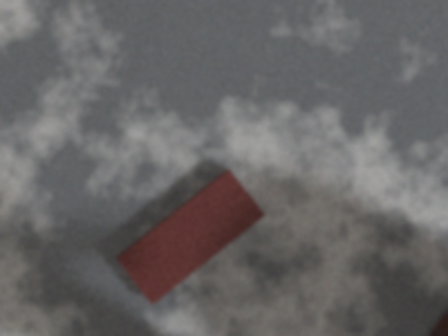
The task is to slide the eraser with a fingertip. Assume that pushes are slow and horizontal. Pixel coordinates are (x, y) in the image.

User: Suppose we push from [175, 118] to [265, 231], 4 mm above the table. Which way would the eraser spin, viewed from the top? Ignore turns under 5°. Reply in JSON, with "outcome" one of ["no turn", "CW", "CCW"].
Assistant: {"outcome": "CW"}

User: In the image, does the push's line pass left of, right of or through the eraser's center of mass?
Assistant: Right of it

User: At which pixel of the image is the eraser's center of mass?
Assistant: [190, 235]

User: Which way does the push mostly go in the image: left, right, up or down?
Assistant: down
